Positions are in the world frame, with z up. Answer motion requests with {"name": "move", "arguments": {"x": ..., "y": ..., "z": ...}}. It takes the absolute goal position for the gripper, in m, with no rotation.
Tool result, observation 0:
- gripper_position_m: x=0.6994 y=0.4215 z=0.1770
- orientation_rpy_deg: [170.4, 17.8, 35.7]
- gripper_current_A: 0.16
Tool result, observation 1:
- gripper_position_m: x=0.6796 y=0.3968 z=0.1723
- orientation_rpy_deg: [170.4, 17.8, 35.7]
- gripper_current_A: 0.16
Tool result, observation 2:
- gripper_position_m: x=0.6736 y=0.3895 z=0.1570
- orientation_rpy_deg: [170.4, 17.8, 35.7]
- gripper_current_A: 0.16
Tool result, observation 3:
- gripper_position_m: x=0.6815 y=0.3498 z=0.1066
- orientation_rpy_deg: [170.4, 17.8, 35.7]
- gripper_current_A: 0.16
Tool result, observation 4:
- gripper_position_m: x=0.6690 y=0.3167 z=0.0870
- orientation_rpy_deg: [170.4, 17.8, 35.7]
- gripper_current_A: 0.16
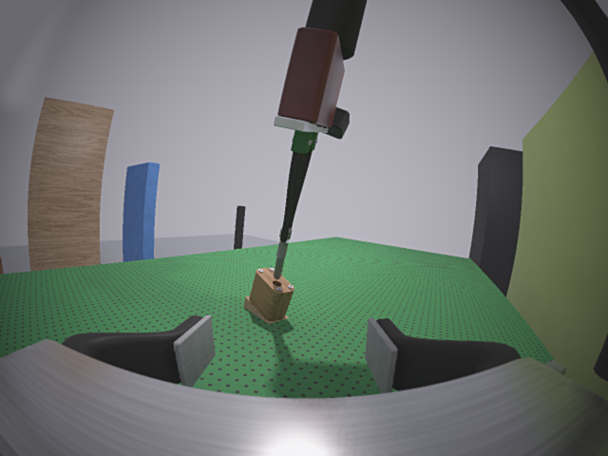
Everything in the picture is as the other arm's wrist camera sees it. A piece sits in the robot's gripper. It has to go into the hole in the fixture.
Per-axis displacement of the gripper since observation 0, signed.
x=-0.0304 y=-0.1048 z=-0.0900
